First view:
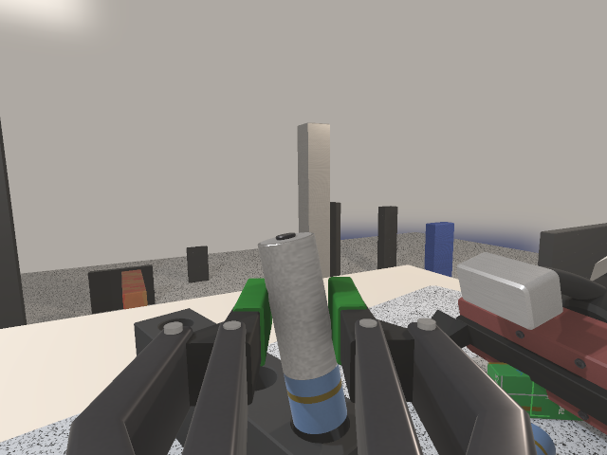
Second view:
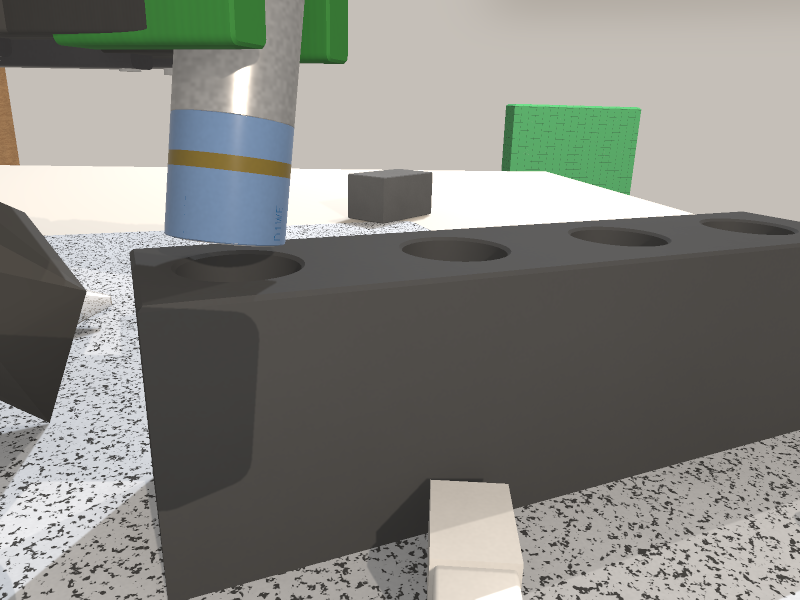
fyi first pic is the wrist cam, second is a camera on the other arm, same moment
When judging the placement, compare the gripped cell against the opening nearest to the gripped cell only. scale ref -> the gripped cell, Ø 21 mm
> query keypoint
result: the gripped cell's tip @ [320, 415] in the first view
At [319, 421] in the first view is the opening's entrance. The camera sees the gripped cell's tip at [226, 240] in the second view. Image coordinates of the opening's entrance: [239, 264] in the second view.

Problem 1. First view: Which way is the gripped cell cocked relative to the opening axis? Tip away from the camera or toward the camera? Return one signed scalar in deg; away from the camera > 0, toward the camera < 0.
-1.2
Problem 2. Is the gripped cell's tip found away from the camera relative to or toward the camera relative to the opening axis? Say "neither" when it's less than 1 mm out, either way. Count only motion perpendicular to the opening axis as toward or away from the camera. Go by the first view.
Toward
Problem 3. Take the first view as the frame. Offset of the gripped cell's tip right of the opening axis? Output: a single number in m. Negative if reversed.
0.0001
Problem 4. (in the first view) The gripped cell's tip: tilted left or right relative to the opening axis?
Right
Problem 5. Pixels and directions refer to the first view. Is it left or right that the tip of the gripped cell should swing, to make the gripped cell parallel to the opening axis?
Left
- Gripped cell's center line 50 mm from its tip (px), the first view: [296, 291]
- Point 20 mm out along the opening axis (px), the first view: [319, 374]
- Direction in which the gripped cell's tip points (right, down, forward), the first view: [0.18, 0.98, 0.11]
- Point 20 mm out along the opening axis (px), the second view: [233, 151]
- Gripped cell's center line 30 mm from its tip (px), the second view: [237, 67]
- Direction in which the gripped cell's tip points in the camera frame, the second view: [-0.11, 0.98, 0.15]
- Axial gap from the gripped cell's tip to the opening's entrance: 0.0043 m
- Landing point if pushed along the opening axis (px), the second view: [227, 263]
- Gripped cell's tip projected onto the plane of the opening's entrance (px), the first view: [320, 426]
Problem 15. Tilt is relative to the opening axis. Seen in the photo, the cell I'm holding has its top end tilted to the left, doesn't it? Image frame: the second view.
No
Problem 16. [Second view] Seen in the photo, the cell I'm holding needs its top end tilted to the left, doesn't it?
Yes
